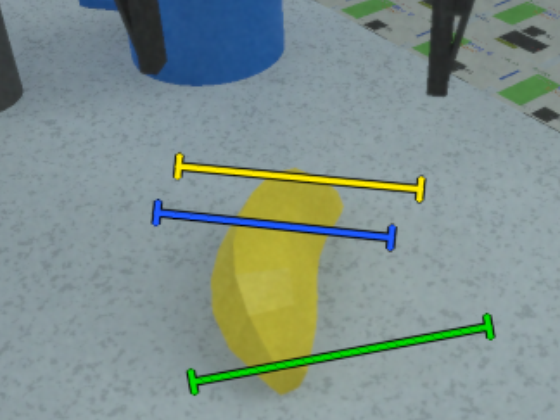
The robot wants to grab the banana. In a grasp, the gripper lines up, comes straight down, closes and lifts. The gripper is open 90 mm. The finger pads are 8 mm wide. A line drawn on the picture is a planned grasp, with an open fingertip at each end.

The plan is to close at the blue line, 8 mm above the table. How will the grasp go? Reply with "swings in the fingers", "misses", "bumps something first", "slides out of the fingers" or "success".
success
